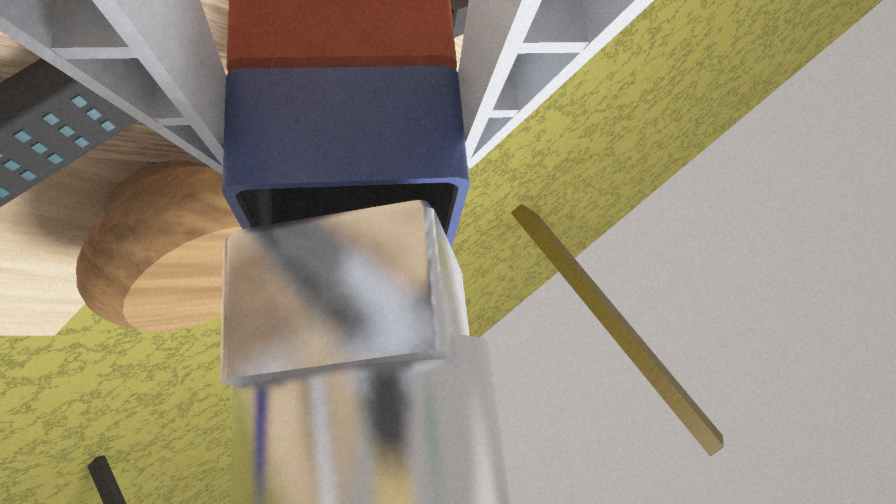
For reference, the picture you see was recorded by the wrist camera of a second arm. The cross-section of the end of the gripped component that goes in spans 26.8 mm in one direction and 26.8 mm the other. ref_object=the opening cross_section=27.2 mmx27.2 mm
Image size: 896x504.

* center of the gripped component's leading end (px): (355, 251)
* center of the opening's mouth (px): (353, 227)
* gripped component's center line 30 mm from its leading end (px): (367, 476)
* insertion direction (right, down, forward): [-0.08, -0.94, 0.33]
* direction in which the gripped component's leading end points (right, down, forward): [-0.10, -0.93, 0.36]
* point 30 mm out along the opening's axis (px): (361, 443)
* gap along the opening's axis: 0.0042 m
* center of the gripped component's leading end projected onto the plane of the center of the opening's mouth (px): (354, 223)

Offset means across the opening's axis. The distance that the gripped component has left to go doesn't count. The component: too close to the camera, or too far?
Too close

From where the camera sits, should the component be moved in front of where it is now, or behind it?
behind

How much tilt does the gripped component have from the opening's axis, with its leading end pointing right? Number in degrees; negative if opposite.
-1

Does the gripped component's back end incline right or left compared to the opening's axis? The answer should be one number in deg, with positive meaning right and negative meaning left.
1

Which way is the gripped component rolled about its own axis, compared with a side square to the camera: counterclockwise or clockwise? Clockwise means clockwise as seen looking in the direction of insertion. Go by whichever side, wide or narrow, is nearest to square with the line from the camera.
counterclockwise

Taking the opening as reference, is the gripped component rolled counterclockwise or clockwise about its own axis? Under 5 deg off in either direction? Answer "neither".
counterclockwise

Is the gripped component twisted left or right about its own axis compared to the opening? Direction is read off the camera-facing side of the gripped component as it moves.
left

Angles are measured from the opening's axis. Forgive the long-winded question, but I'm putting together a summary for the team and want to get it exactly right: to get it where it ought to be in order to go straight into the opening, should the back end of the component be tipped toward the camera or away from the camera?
Away

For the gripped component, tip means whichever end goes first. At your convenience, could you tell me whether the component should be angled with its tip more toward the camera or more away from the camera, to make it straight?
Toward
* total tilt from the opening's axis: 2 deg
